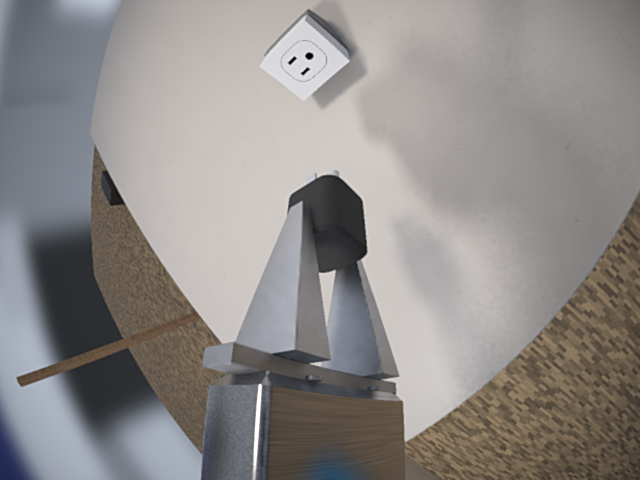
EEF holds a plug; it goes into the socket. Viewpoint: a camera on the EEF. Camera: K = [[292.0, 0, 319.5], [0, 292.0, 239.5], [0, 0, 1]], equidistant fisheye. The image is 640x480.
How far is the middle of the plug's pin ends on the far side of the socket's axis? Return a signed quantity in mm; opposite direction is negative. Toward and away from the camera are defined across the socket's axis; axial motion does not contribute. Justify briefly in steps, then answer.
Tip at (326, 177), socket at (303, 61)
Gap along the axis ≈ 89.7 mm
Pushed straight in, it lands at (326, 102)
Its miss has a component of 39.5 px away from the camera
Scale that way ≈ 1.18 px/mm
Offset = 39.5 / 1.18 = 33.5 mm
=> 33.5
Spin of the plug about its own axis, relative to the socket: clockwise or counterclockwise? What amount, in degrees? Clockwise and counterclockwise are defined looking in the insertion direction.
6° clockwise
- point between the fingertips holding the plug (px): (325, 225)
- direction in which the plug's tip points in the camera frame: [0.02, -0.81, 0.59]
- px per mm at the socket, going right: 1.4
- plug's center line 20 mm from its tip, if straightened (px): (326, 204)
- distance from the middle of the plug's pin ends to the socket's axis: 38.7 mm
